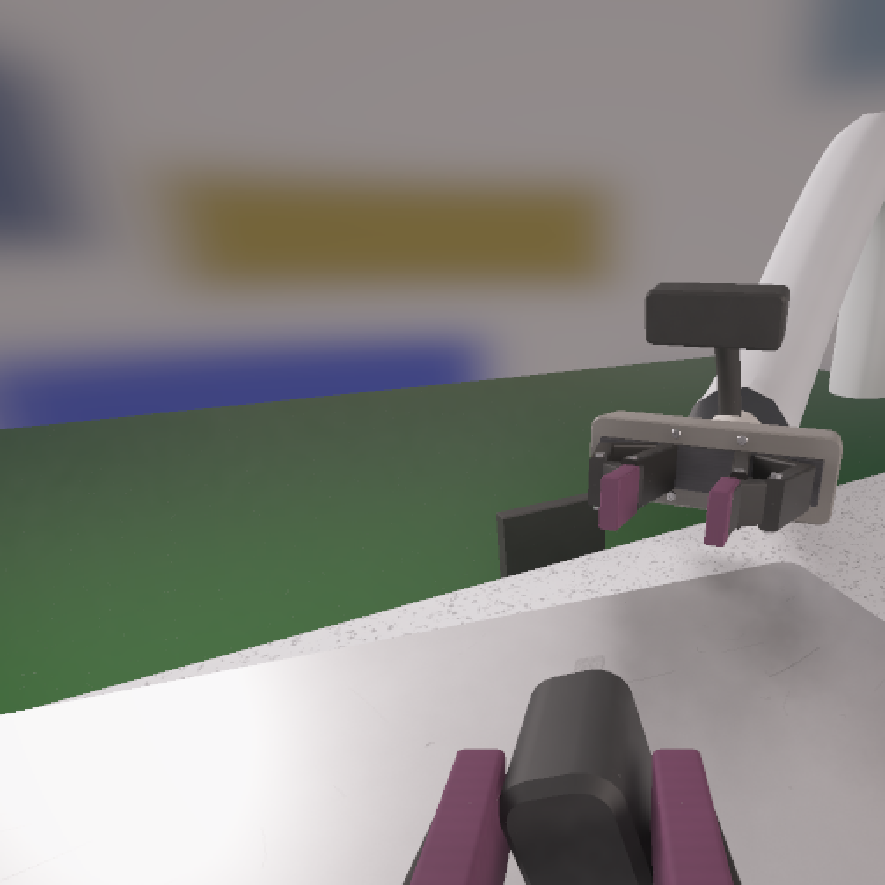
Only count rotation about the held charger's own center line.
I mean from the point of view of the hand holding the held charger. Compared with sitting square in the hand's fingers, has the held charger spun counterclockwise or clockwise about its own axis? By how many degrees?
Counterclockwise, 15.9°

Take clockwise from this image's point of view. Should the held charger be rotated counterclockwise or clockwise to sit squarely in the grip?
Clockwise

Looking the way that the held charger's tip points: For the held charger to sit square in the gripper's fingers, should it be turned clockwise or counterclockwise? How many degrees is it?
Clockwise, 15.9°

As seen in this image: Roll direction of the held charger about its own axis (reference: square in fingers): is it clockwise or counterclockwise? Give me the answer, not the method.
Counterclockwise
